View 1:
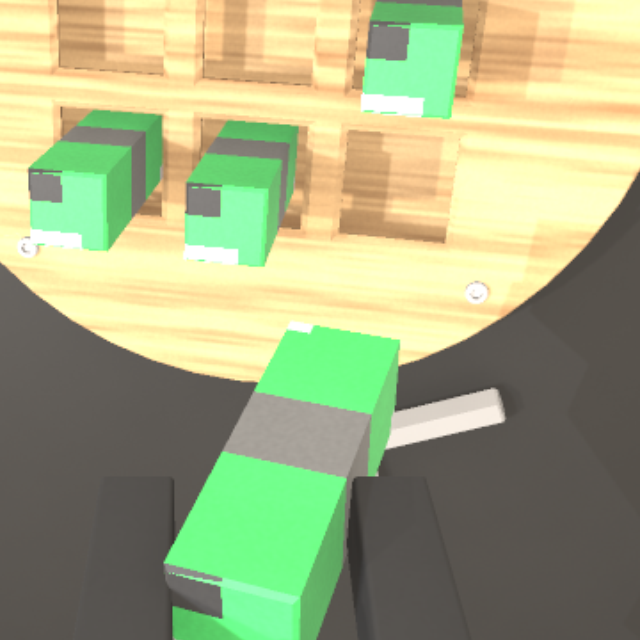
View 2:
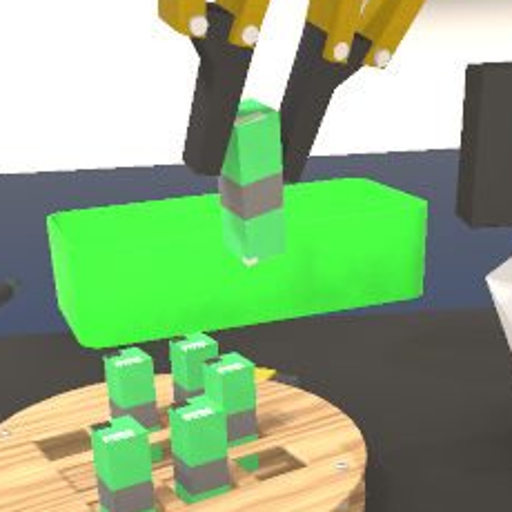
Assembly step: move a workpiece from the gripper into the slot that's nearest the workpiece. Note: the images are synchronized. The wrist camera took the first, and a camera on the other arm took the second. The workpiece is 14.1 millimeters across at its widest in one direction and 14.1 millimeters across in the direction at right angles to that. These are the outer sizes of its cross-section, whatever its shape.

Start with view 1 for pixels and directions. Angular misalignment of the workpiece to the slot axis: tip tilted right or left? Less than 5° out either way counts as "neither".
right
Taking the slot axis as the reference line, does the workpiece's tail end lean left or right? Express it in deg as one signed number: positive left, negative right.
9
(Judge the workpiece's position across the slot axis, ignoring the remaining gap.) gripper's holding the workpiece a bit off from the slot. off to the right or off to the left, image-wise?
to the left
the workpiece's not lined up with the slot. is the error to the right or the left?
to the left
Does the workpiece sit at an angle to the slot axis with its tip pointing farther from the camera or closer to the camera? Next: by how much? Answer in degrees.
12° closer
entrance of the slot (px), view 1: [397, 189]
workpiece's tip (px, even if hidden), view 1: [344, 371]
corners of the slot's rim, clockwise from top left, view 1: [347, 130], [460, 139], [445, 245], [338, 235]
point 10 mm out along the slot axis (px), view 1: [395, 206]
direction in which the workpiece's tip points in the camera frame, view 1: [0.36, -0.60, 0.71]
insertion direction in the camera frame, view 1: [0.20, -0.47, 0.86]
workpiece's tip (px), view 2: [255, 251]
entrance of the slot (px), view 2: [270, 459]
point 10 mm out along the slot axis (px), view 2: [269, 434]
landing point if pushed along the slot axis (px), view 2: [262, 463]
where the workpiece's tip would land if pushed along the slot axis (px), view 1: [376, 190]
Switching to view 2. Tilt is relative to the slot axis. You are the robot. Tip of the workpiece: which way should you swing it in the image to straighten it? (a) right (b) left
b
